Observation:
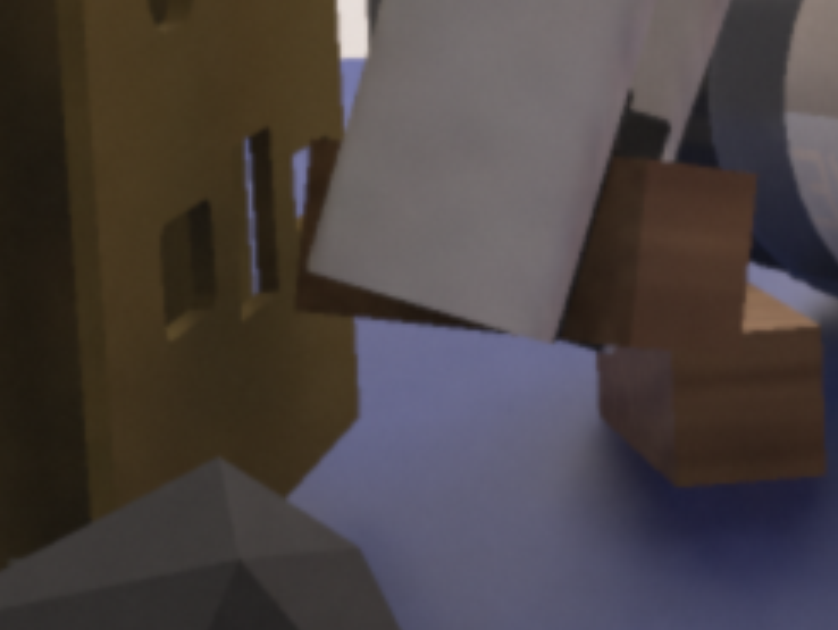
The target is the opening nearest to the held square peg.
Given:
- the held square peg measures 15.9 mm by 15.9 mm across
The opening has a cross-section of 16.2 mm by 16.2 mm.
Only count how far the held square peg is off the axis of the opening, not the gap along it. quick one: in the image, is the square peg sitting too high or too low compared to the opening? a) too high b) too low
b

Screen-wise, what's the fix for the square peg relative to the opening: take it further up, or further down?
Take it further up on the screen.

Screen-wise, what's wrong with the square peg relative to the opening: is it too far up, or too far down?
It's too far down on the screen.

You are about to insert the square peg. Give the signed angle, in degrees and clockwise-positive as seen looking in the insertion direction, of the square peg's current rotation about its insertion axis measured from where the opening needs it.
+12°

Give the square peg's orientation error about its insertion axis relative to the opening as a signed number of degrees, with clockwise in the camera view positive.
12°

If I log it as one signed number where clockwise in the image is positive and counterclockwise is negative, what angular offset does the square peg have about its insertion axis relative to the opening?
12°

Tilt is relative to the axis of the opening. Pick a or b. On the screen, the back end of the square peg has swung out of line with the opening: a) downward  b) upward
a

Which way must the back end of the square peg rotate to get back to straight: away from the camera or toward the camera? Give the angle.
Away from the camera, 31°
